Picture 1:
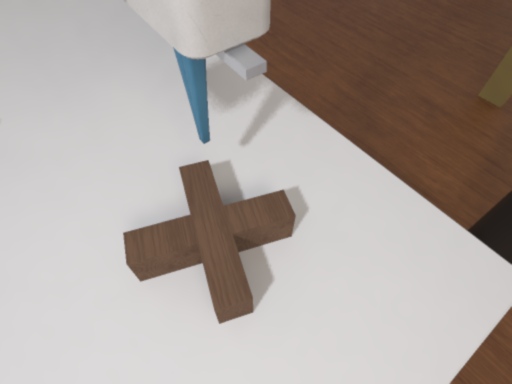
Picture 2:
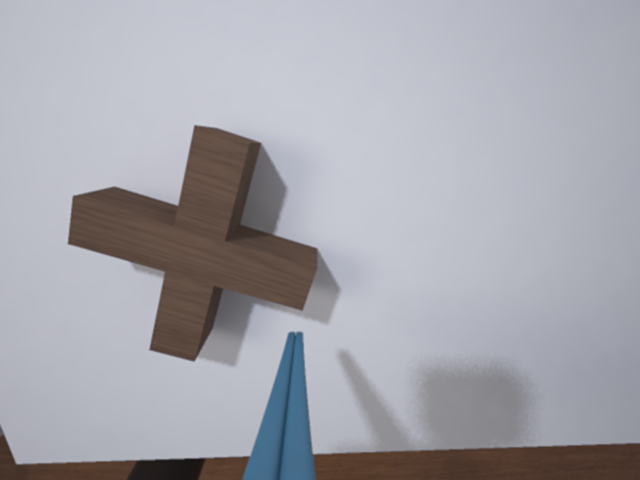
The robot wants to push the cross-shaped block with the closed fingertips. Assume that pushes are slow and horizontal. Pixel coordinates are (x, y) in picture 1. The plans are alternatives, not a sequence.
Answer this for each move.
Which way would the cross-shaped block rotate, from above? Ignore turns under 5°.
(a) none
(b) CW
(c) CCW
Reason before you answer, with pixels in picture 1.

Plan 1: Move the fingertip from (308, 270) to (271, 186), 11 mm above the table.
Center of mass: (213, 234)
Looking along the push, its line passes 57 mm right of the center of mass.
Pushing on the right turns it counterclockwise.
Answer: c

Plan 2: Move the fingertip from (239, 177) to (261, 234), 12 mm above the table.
Center of mass: (213, 234)
Looking along the push, its line passes 35 mm left of the center of mass.
Pushing on the left turns it clockwise.
Answer: b

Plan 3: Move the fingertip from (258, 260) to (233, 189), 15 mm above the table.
Center of mass: (213, 234)
Looking along the push, its line passes 26 mm right of the center of mass.
Pushing on the right turns it counterclockwise.
Answer: c

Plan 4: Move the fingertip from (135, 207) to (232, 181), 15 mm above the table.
Center of mass: (213, 234)
Looking along the push, its line passes 44 mm left of the center of mass.
Pushing on the left turns it clockwise.
Answer: b

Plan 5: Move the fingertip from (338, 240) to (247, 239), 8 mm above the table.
Center of mass: (213, 234)
Looking along the push, its line passes 1 mm right of the center of mass.
The fingertip meets that side 71° from head-on, so it slides along it, and the force ends up right of the center of mass.
That turns it counterclockwise.
Answer: c
